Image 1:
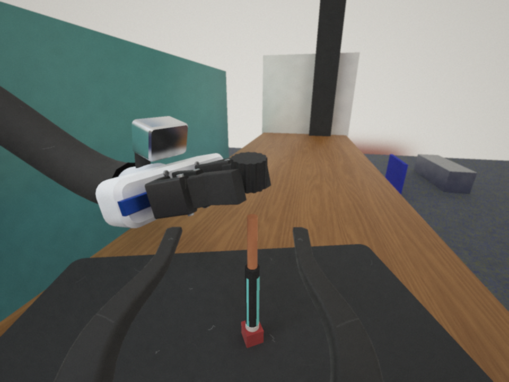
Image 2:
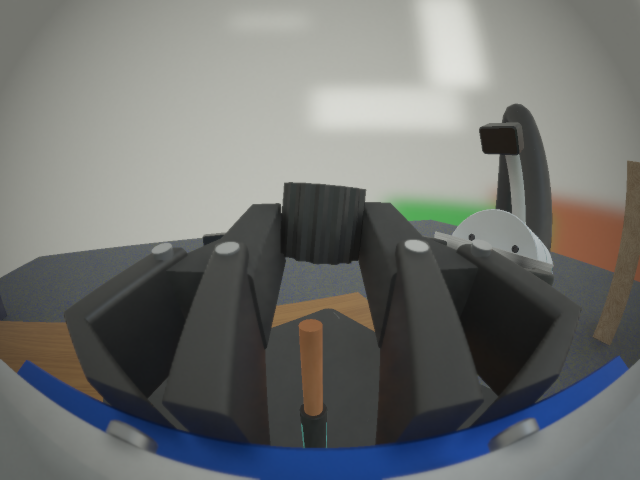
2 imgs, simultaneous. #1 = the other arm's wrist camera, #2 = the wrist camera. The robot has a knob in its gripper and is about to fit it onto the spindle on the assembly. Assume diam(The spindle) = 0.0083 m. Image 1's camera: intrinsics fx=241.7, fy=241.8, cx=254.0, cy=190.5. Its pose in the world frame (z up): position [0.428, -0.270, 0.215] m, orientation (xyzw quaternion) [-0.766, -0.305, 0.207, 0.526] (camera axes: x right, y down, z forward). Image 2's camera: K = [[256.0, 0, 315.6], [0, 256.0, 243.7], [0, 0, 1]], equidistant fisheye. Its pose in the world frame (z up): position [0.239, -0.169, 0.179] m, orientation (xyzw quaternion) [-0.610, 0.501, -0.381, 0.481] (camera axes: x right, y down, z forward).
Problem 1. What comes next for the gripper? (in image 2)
Tilt the knob's back end 6° to the left and 3° toward the viewer, pivoting on its lower end. Move the knob 0.0034 m to the left. Then push it straight on.
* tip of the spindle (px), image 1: [252, 216]
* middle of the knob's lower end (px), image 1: [249, 185]
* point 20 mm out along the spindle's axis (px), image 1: [252, 192]
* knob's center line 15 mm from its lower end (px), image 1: [249, 165]
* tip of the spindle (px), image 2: [310, 325]
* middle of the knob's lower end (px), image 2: [319, 253]
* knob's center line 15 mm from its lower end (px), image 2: [323, 205]
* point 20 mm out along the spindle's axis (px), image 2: [309, 272]
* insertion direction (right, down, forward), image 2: [0.02, 0.97, 0.25]
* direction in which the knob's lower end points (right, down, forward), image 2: [-0.08, 0.98, 0.20]
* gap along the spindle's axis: 0.0262 m
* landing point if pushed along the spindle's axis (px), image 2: [320, 325]
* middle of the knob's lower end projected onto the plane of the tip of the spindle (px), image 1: [249, 218]
